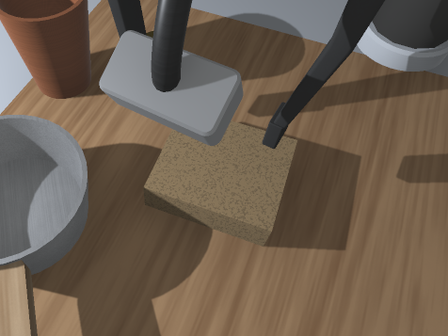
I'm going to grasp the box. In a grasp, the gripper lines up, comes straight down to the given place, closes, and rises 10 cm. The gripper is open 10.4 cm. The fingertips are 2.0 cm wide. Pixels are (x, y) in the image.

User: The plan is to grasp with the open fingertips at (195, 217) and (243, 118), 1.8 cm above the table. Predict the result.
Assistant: It's held firmly, and lifts cleanly.
